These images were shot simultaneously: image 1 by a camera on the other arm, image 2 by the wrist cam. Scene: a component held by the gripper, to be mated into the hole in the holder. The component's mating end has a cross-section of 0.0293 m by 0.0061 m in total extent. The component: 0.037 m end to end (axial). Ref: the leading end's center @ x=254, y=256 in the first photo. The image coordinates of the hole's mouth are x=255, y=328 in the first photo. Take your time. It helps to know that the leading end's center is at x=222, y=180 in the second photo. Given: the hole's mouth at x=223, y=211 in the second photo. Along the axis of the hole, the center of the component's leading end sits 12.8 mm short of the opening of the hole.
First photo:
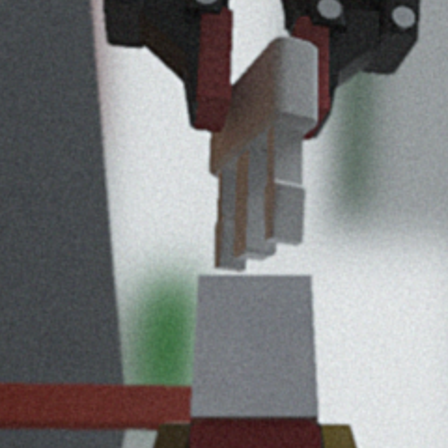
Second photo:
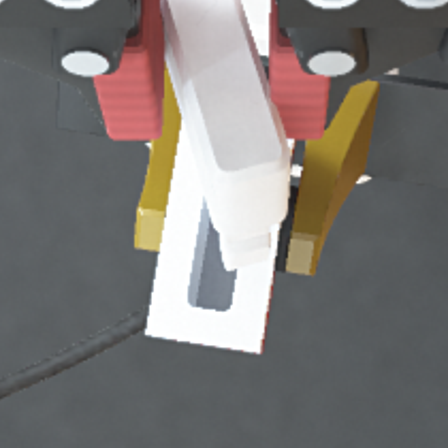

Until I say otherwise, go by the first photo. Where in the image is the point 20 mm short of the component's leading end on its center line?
x=257, y=155
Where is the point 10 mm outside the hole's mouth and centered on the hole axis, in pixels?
x=255, y=277
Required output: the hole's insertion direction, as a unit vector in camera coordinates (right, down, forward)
[0.00, 0.84, -0.54]
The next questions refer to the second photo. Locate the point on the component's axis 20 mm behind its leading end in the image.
x=218, y=113
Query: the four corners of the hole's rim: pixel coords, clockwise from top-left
x=217, y=111, x=262, y=118, x=230, y=313, x=184, y=306
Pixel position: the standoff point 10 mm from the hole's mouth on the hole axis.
x=220, y=201
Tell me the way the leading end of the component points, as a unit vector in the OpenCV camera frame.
[0.00, 0.40, 0.91]
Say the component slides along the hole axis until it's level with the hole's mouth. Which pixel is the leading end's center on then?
x=227, y=194
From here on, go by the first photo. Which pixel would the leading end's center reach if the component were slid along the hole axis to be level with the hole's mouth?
x=254, y=322
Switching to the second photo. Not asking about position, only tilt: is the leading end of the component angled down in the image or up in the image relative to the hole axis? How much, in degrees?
15 deg down
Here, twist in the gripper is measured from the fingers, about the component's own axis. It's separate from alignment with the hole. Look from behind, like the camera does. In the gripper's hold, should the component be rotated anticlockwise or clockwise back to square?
It should be rotated clockwise by 16 degrees.
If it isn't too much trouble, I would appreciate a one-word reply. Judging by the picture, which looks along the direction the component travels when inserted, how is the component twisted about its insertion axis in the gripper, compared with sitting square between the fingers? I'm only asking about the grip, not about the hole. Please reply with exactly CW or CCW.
CCW
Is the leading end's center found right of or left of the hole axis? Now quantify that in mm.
0 mm
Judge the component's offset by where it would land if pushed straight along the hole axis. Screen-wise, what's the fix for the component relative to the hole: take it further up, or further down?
Take it further down on the screen.
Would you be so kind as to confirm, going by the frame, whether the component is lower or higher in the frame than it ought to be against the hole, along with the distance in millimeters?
Higher, 3 mm
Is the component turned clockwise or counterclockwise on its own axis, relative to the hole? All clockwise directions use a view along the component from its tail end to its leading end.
counterclockwise
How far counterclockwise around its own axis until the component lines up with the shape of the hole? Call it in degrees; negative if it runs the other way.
-25
